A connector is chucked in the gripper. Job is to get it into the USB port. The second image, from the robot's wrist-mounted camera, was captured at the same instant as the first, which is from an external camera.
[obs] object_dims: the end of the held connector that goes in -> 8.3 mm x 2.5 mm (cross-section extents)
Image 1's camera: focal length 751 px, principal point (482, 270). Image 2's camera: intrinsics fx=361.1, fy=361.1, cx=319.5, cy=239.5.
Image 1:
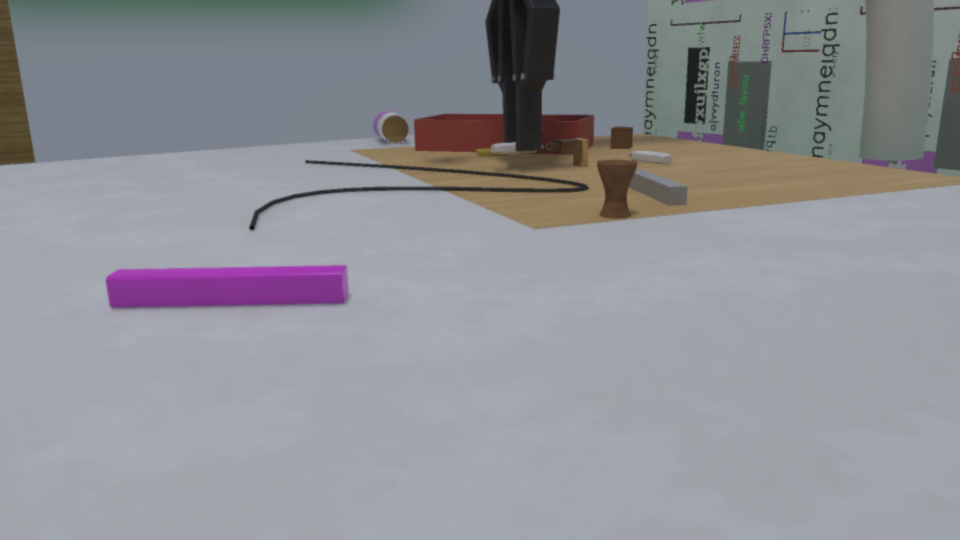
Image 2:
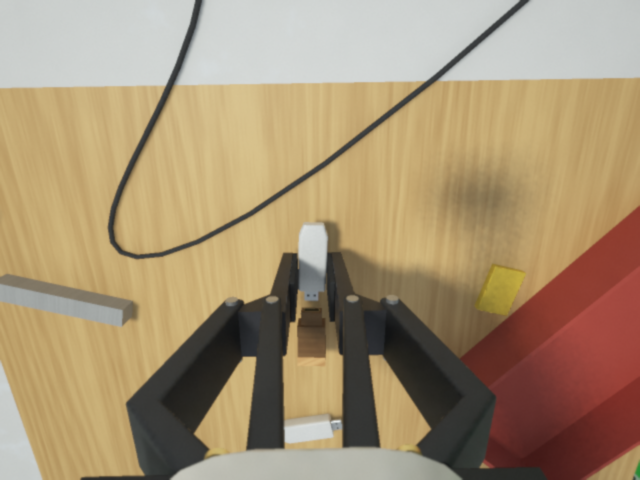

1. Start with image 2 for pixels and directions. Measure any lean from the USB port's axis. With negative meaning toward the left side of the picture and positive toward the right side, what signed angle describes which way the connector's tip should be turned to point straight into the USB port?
+2°
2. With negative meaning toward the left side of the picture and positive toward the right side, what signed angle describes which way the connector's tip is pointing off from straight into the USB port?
-2°
